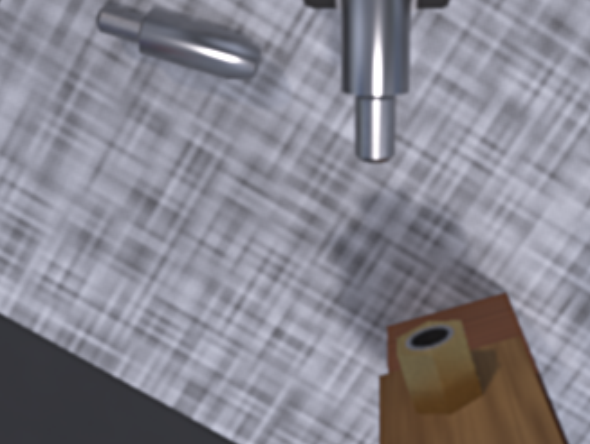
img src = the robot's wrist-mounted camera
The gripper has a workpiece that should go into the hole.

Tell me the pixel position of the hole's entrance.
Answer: (429, 337)
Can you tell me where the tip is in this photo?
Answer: (374, 160)
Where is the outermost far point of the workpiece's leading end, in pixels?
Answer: (373, 156)
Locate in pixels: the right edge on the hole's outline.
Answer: (448, 331)
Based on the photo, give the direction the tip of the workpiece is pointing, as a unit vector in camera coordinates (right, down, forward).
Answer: [-0.01, 0.97, 0.25]
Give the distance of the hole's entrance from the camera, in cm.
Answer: 17.7 cm
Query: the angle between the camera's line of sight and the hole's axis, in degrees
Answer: 66 degrees
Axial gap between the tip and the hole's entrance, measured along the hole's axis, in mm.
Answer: 39.6 mm
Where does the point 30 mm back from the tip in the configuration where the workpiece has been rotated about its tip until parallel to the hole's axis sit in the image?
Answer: (328, 15)
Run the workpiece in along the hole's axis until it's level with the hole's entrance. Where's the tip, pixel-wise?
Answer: (430, 334)
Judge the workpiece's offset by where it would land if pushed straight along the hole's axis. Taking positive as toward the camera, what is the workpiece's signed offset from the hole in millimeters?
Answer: -1.4 mm
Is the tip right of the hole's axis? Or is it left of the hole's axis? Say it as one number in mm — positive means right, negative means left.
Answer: 0.4
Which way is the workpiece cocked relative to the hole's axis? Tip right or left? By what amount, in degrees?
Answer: left, 18 degrees
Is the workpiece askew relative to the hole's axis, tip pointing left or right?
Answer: left
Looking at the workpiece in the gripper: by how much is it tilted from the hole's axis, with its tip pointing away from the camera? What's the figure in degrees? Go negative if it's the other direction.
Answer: 2
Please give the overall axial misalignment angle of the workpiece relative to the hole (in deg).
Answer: 18 degrees
